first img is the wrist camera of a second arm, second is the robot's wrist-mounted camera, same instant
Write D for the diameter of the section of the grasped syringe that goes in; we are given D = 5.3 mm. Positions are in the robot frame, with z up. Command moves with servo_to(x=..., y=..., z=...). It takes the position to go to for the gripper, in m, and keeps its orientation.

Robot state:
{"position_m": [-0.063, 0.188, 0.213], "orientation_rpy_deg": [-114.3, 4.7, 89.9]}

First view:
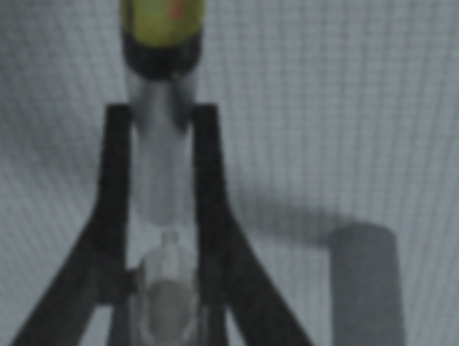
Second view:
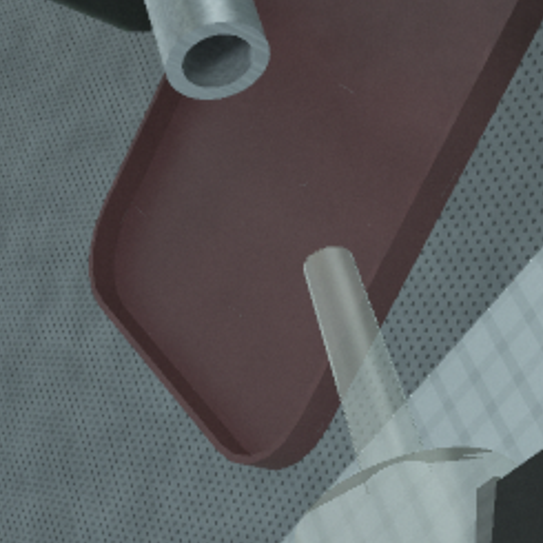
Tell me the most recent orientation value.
[-114.3, 4.7, 89.9]
